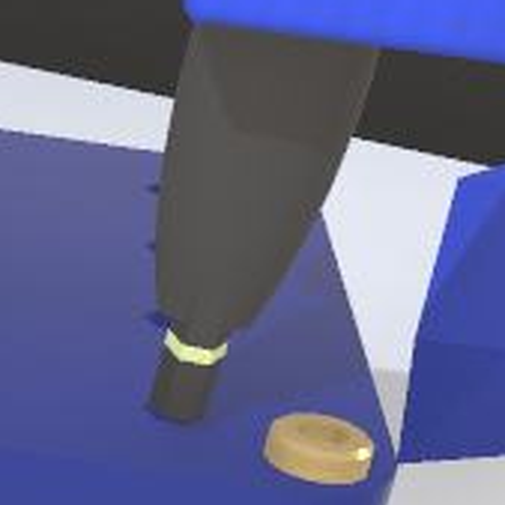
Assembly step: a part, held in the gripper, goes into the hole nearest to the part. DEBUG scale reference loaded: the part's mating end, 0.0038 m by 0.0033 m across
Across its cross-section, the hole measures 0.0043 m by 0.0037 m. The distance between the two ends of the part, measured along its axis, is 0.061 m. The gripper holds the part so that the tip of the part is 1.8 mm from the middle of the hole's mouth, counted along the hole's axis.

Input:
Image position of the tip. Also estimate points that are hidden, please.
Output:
(177, 407)
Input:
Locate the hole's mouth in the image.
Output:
(172, 411)
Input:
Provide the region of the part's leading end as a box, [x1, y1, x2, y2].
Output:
[149, 391, 204, 422]
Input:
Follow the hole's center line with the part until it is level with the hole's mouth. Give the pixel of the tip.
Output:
(171, 431)
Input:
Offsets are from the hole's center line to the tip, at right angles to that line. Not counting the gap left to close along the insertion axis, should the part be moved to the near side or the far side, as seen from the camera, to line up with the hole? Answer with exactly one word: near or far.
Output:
far
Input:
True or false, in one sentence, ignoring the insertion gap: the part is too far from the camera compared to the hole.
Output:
False, it is not too far from the camera.
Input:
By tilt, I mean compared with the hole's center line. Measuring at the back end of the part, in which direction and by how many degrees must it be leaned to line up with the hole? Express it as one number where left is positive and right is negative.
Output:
+4°
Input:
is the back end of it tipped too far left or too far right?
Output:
right
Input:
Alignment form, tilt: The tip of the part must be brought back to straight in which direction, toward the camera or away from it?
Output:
The tip must be brought back 9° toward the camera.
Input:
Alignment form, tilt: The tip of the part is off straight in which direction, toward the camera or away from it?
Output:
The tip is off straight by 9° away from the camera.
